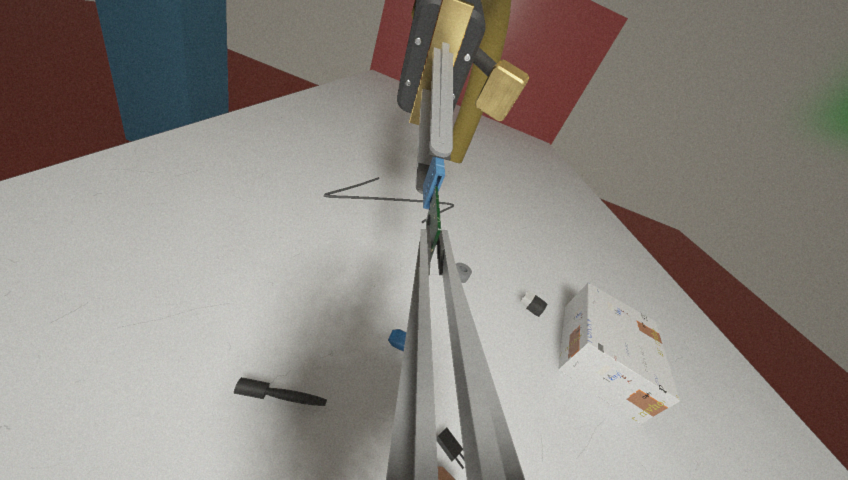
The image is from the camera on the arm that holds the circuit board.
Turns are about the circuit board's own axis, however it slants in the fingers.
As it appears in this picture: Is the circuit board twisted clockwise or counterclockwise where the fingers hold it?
Clockwise
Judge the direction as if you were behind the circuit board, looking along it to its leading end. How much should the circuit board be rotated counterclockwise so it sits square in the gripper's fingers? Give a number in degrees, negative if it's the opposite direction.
+11
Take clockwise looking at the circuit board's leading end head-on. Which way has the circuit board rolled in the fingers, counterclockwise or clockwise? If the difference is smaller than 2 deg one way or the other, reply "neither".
Counterclockwise
